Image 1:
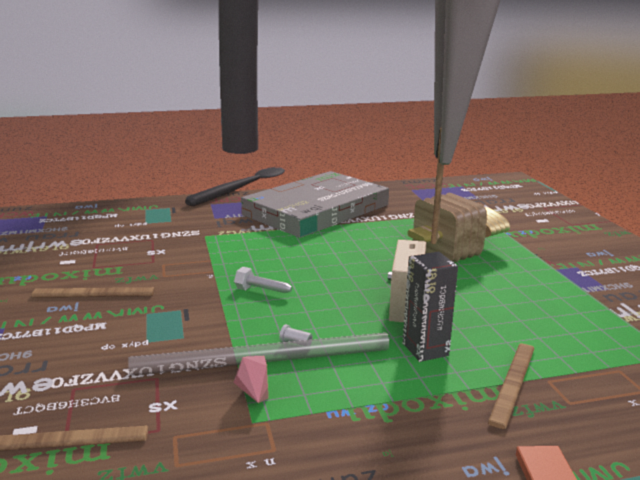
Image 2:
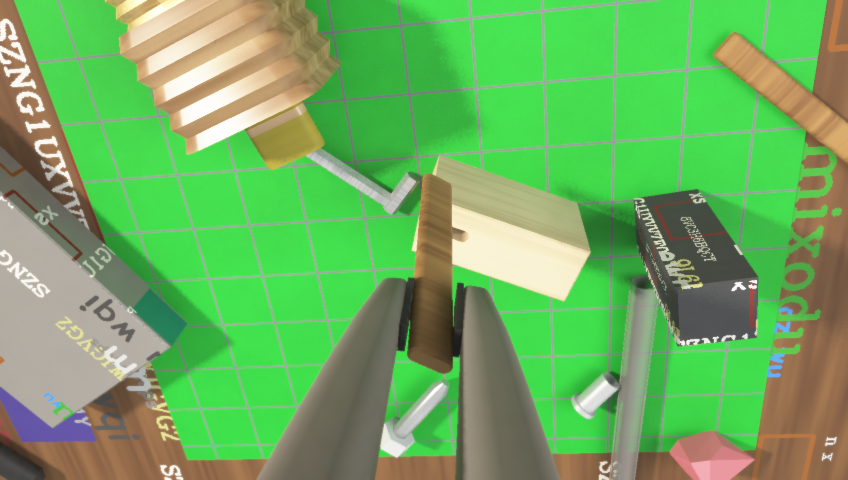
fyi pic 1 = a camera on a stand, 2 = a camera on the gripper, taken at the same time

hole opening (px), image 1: (412, 246)
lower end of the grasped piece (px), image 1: (434, 241)
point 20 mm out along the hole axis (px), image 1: (414, 219)
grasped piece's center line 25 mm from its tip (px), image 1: (436, 209)
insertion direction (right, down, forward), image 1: [-0.01, 0.92, 0.39]
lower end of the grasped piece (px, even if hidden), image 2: (437, 182)
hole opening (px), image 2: (453, 233)
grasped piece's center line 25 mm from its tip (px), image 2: (435, 219)
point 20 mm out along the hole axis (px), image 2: (450, 265)
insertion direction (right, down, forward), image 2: [0.09, -0.47, 0.88]
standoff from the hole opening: 0.000 m
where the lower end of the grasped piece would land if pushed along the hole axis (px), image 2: (437, 182)
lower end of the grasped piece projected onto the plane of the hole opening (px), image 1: (433, 242)
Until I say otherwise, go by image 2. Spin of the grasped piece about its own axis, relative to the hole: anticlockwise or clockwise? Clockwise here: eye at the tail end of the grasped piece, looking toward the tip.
clockwise
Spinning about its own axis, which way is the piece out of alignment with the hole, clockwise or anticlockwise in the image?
It's out clockwise.
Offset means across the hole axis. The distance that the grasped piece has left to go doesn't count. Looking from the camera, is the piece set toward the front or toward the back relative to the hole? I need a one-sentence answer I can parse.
It is set toward the front.
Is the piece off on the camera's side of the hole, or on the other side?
the camera's side
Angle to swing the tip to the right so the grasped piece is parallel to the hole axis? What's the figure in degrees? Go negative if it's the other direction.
3
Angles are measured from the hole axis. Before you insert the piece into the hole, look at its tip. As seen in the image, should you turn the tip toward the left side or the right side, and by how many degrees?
The right side, 3 degrees
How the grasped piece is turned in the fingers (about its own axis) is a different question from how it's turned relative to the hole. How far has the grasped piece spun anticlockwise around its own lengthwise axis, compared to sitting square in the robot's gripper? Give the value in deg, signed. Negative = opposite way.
-24
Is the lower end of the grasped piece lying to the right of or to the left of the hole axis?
left
